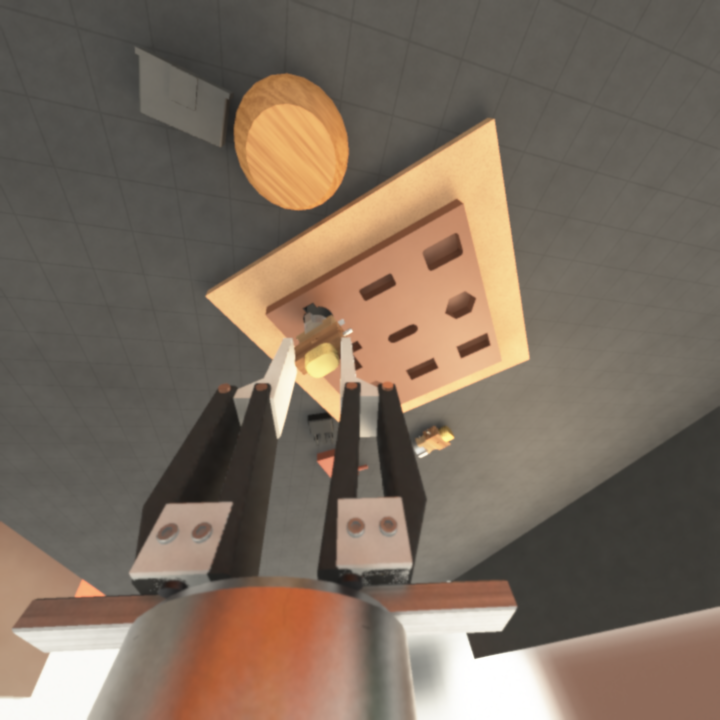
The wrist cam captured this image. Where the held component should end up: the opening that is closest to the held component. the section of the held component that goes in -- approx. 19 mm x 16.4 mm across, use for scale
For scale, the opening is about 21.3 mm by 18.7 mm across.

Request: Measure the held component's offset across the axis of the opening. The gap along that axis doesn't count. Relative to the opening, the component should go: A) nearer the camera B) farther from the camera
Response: A
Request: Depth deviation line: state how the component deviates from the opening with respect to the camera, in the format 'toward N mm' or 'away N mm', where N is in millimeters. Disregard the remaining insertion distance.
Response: away 1.4 mm
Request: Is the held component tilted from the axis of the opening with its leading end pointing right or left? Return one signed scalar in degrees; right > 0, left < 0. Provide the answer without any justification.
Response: -2
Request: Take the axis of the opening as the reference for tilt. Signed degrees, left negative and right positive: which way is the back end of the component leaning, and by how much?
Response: +2°
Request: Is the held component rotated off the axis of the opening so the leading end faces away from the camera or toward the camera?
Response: away
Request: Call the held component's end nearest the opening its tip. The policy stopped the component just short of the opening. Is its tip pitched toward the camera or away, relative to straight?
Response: Its tip is pitched away from the camera.
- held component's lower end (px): [316, 325]
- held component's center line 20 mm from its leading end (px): [319, 341]
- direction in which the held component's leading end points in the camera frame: [-0.18, -0.58, 0.79]
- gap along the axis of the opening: 4.9 mm
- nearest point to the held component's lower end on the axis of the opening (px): [318, 323]
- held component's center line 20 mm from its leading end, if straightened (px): [318, 344]
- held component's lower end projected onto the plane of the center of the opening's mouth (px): [316, 321]
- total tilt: 7°
